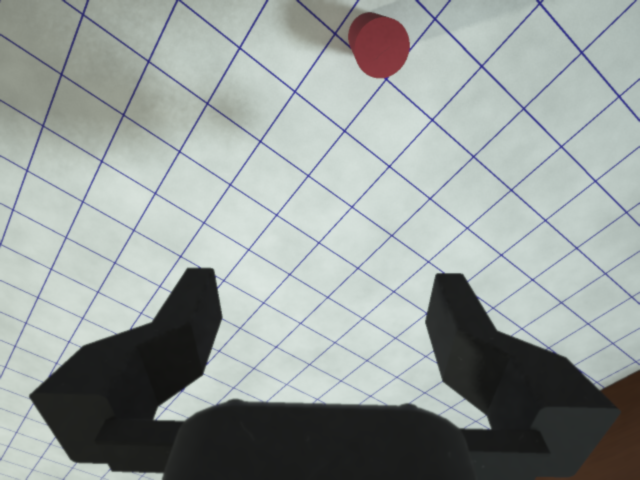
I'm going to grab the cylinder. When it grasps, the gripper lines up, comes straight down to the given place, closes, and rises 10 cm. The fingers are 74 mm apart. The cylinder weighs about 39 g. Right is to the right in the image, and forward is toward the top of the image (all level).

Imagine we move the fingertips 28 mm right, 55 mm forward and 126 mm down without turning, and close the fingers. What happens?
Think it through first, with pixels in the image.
Open fingertips: (311, 69) and (445, 71)
Their height above the table: 56 mm
Way in: clear.
The fingers overlap it by 22 mm from their tips.
Width at the pads: 26 mm
Once gripped, the pads press on it about 5° from head-on.
Weight: about 39 g
Center of mass: (374, 41), 8 mm horizontally from the middle of where it's gripped
The pads can hold that.
Answer: It's held firmly, and lifts cleanly.

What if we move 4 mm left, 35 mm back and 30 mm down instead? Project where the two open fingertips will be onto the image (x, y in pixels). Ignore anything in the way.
(236, 308) and (394, 312)
